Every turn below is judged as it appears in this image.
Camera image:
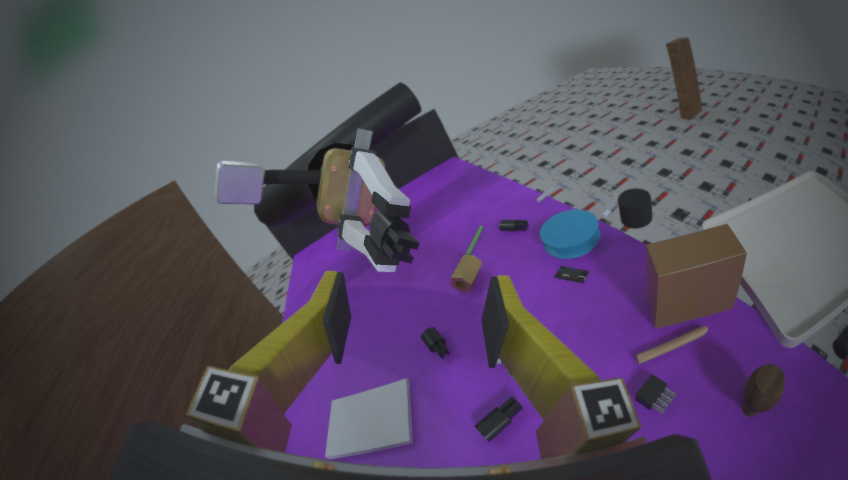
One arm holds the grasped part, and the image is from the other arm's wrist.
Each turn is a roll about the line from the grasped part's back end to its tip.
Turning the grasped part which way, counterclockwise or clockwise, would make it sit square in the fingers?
counterclockwise
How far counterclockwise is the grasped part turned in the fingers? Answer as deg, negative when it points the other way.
-10
